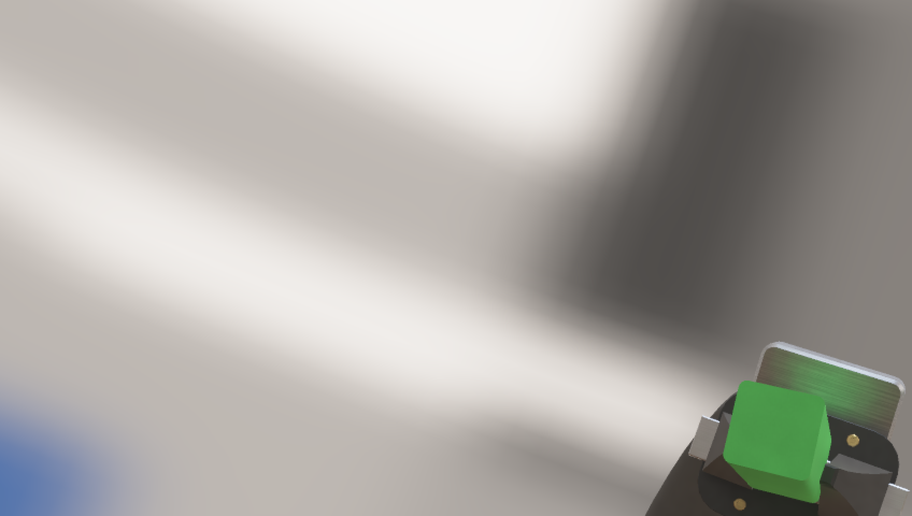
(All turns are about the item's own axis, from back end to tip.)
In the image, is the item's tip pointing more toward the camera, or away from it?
Toward

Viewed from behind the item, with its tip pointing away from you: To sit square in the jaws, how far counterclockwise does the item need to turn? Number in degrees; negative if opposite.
+7

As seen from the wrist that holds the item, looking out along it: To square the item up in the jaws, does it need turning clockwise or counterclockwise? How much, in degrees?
Counterclockwise, 7°

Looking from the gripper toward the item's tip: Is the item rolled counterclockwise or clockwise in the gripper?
Clockwise
